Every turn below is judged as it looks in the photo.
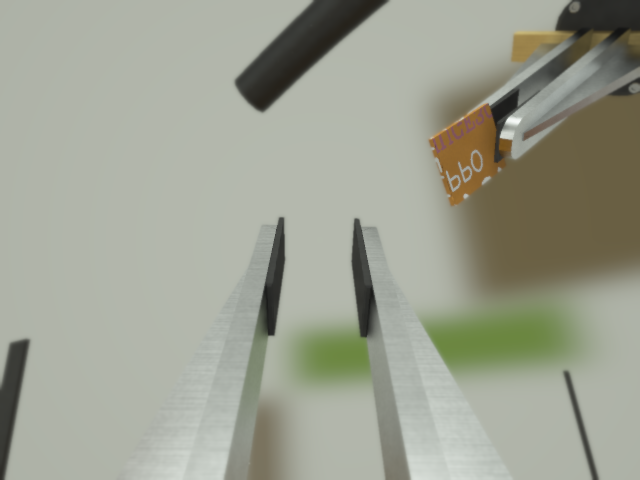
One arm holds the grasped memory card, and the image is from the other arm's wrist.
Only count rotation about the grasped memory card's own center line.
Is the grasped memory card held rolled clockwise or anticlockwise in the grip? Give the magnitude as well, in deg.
anticlockwise, 21 degrees
